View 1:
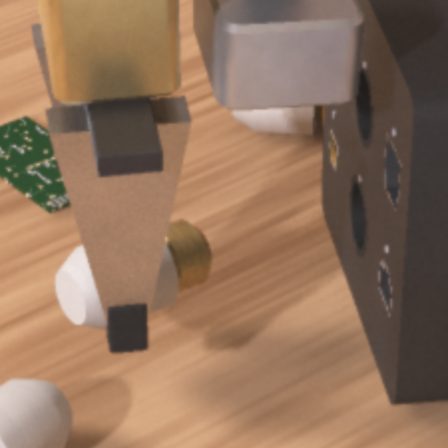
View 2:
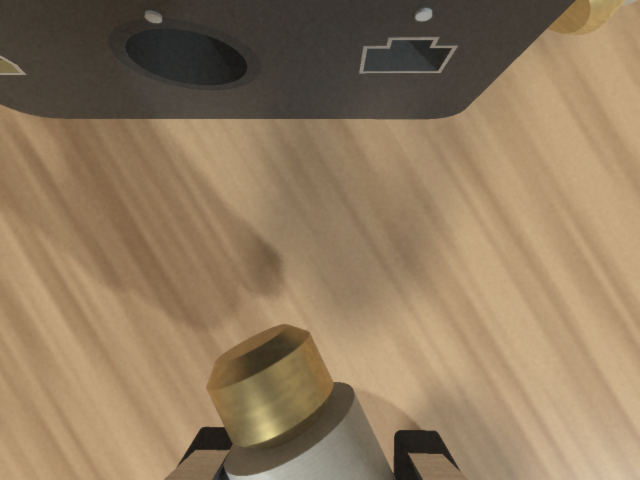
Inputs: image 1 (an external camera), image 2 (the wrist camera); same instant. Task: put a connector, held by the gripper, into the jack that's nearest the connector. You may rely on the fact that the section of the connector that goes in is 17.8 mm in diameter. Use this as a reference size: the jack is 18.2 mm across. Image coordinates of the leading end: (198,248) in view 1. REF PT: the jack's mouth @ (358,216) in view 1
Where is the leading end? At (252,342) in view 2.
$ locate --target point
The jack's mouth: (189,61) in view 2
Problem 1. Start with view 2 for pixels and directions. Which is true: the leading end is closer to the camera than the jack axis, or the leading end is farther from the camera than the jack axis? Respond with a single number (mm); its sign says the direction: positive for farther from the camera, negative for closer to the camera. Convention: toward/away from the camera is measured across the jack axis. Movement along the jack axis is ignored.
-4.0
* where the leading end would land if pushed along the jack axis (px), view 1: (366,235)
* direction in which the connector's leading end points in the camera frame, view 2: [-0.43, -0.90, 0.00]
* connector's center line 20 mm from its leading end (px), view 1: (134,273)
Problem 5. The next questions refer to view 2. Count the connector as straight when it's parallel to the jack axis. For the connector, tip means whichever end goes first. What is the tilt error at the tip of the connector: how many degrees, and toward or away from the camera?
8° away from the camera
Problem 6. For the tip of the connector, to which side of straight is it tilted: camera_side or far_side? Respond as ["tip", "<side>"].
["tip", "far_side"]
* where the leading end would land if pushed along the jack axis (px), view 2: (254,58)
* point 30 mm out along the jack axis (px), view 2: (188,248)
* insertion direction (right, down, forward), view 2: [0.01, -1.00, -0.02]
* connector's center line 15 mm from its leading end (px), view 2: (292,427)
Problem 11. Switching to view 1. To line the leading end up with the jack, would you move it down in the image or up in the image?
up
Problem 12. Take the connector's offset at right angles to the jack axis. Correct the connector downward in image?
No
